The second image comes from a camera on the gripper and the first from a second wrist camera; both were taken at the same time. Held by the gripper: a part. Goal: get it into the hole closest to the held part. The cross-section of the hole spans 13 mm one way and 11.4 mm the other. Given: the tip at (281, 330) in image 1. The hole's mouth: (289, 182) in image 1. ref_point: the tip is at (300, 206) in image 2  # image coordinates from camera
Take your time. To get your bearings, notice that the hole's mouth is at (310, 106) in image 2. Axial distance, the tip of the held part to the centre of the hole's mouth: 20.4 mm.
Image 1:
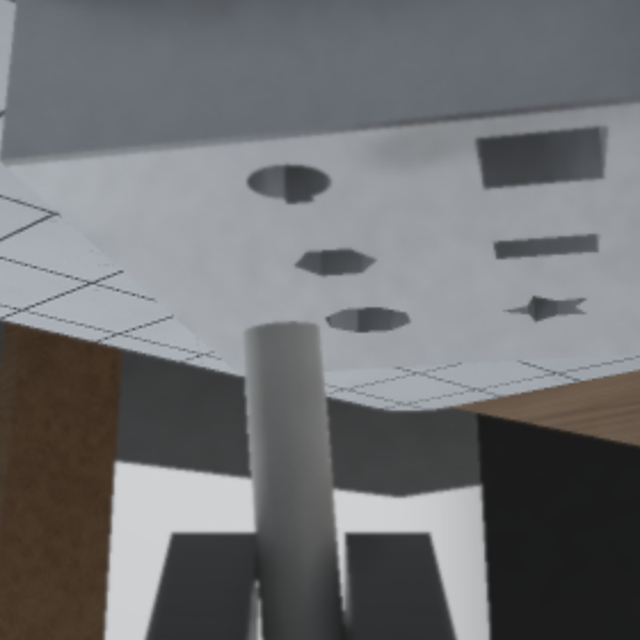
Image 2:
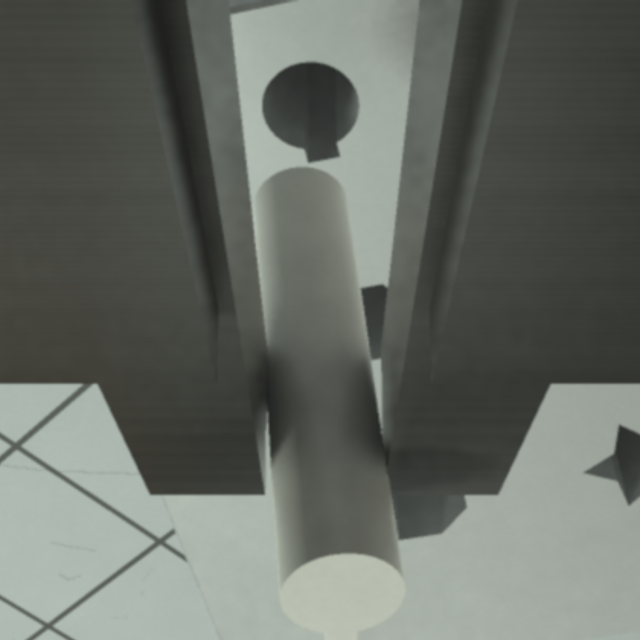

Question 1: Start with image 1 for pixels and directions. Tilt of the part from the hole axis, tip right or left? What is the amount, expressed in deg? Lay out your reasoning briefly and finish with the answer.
Tip at (281, 330)
30 mm back along its center line: (298, 573)
If it were straight, that would be at (279, 574)
The difference has a component of 19.2 px right
At about 8.33 px/mm, that's 19.2 / 8.33 = 2.3 mm
Its back end leans asin(2.3 / 30) = 4° that way, so its tip points left
Final answer: 4° left
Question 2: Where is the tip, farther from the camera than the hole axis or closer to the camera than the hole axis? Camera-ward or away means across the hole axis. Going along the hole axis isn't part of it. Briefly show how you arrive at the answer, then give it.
Image 1: tip at (281, 330), hole at (289, 182)
Image 2: tip at (300, 206), hole at (310, 106)
Let g be the gap along the axis, d the offset away from image 1's camera, and s the offset to the right in image 1
s ≈ -0.9 mm
In image 1 it looks 19.0 mm out along the axis: 0.91 g + 0.41 d = 19.0
In image 2 it looks 10.4 mm out along the axis: 0.47 g + 0.88 d = 10.4
Solving: g = 20.5 mm, d = 0.9 mm
Final answer: Farther
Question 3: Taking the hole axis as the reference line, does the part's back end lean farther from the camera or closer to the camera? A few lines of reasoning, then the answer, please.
If it were straight, the part would be seen about 74° from end-on
It's seen about 77° from end-on
Its back end leans 77 - 74 = 3° farther from the camera, so its tip points closer to the camera
Final answer: Farther
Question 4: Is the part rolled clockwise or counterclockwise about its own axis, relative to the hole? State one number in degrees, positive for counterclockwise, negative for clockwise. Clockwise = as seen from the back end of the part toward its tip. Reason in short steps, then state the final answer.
Across its tip, its midline runs from (242, 333) to (319, 328)
Matched to the hole, that would run from (244, 335) to (318, 326)
So it's rolled about 13° clockwise
Final answer: -13
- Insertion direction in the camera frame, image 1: [0.00, -0.93, 0.35]
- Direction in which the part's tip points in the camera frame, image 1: [-0.08, -0.95, 0.29]
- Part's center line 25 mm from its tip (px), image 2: (317, 363)
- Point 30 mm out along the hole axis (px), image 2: (308, 249)
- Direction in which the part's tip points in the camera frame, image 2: [-0.08, -0.69, 0.72]
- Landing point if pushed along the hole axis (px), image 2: (302, 113)
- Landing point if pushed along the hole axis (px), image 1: (282, 185)
